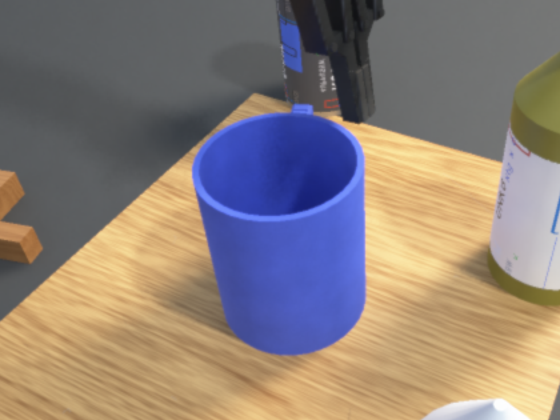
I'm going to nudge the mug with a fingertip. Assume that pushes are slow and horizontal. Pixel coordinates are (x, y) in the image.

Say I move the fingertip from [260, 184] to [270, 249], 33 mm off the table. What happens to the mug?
It slides, and turns counterclockwise by about 20° (seen from above).
